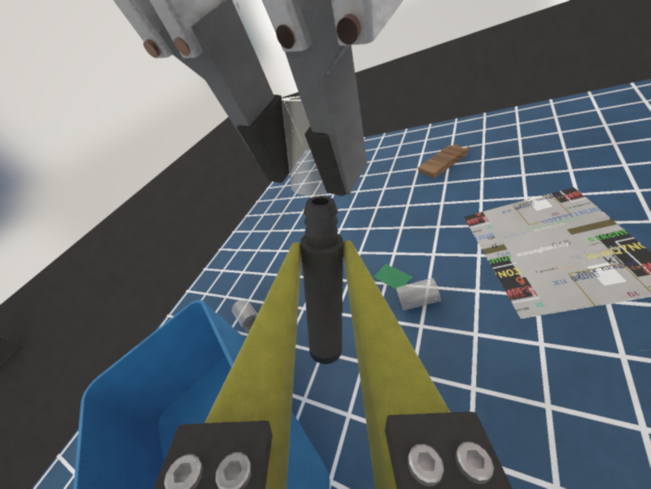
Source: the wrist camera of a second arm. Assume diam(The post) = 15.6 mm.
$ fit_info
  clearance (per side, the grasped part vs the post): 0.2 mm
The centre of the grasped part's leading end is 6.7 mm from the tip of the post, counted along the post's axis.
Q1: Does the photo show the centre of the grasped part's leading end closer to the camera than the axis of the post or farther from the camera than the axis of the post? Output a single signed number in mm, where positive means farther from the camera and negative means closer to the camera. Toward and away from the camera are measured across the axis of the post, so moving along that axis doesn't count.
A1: 0.1

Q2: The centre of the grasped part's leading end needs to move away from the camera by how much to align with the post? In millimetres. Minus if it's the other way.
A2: -0.1

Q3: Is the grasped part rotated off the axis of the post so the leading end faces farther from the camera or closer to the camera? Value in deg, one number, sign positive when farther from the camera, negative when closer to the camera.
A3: -2
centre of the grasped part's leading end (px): [316, 186]
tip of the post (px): [320, 201]
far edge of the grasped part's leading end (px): [315, 178]
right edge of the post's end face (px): [334, 200]
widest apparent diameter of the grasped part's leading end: 49 px
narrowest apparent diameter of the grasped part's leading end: 17 px
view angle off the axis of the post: 65°
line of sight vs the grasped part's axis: 70°
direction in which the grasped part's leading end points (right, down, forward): [0.04, 0.85, 0.52]
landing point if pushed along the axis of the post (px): [316, 201]
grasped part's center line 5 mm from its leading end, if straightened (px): [315, 175]
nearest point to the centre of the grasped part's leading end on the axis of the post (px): [319, 186]
